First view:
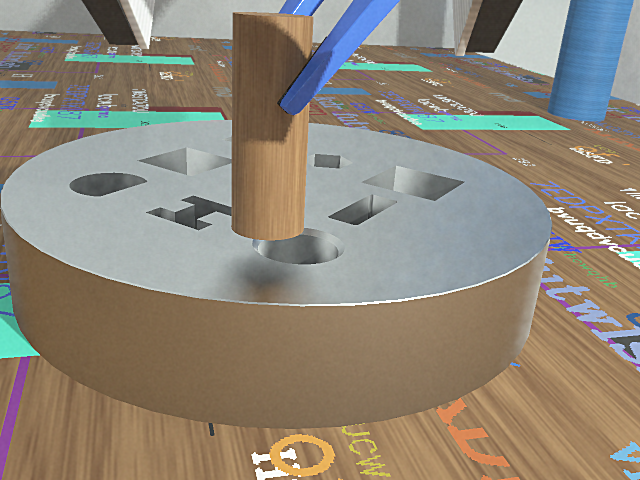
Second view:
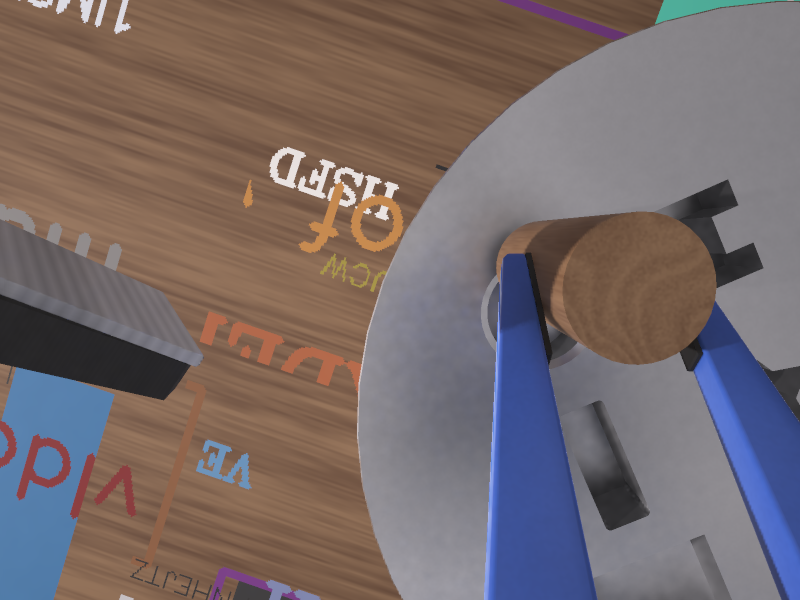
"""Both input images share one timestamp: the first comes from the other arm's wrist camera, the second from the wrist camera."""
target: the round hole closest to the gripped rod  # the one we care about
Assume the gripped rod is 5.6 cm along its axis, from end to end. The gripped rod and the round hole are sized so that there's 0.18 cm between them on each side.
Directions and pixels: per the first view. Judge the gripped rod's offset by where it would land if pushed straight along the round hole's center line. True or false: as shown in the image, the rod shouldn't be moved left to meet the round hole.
True
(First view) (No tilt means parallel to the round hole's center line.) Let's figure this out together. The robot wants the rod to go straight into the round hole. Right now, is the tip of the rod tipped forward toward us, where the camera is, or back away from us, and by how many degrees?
Forward toward us, 2.2 degrees.
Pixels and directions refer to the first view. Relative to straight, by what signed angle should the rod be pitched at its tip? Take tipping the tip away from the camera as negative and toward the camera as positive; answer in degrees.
-2.2°
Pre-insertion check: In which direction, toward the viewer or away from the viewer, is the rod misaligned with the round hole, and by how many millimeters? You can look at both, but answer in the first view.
Toward the viewer, 7 mm
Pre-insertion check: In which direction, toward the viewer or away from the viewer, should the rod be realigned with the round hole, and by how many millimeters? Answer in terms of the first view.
Away from the viewer, 7 mm
